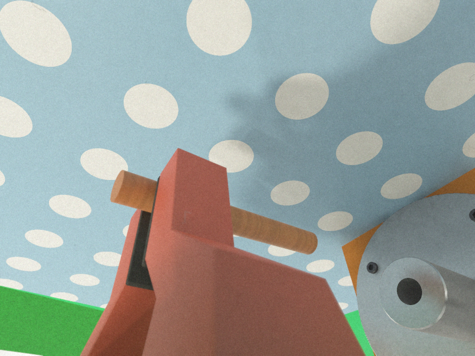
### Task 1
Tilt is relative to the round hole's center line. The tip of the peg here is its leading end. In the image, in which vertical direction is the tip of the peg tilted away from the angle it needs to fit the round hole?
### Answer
Up

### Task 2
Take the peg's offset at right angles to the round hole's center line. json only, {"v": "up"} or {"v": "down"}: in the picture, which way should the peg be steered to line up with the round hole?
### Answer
{"v": "down"}

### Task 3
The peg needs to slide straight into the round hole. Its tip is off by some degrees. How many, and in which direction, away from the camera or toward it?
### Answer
7 degrees, away from the camera.

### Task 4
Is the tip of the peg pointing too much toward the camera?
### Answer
No

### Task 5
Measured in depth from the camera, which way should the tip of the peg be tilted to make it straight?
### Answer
Toward the camera

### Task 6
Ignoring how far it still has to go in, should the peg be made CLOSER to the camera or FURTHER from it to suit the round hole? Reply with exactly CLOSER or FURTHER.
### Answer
CLOSER
